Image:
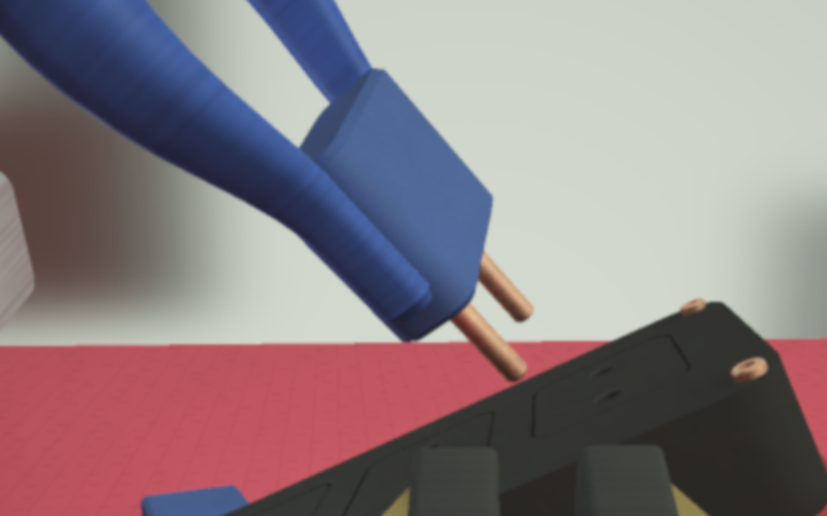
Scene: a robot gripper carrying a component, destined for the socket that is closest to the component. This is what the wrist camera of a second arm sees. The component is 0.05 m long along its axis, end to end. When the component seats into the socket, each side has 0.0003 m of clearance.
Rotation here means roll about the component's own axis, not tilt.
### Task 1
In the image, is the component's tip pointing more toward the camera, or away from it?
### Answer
Away

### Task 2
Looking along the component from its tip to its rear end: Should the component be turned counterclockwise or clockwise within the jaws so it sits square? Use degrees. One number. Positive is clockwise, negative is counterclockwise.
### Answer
3

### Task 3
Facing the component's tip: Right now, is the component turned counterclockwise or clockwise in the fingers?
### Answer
Counterclockwise
